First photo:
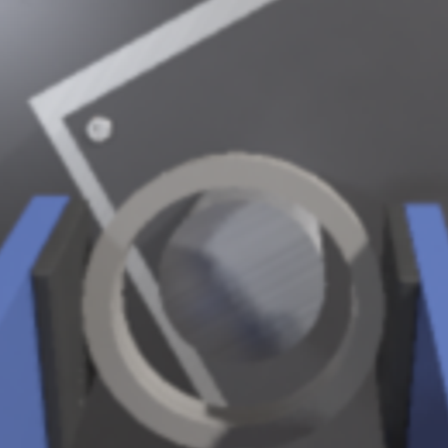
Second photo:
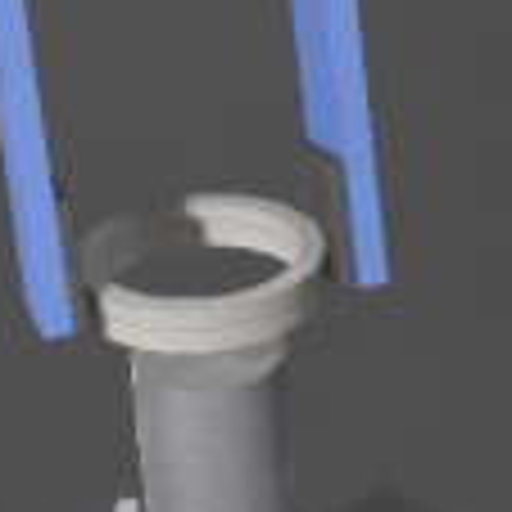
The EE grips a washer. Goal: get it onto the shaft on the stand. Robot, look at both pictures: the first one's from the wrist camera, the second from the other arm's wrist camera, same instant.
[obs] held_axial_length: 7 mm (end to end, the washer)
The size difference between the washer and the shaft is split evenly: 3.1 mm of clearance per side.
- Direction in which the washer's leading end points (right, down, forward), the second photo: [0.04, 0.85, 0.52]
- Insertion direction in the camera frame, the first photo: [-0.01, -0.11, 0.99]
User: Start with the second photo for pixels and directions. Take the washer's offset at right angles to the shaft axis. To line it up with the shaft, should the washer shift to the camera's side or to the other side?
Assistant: the other side
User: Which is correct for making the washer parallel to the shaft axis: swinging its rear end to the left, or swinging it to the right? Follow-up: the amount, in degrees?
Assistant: 0°
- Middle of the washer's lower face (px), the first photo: [237, 295]
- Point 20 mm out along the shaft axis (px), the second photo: [196, 227]
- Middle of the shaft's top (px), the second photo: [207, 351]
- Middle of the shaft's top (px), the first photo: [241, 282]
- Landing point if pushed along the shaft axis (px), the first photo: [242, 277]
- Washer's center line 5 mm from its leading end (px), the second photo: [199, 260]
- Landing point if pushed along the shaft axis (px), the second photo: [208, 354]
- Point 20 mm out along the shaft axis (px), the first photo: [231, 322]
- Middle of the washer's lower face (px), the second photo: [202, 292]
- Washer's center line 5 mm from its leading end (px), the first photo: [234, 304]
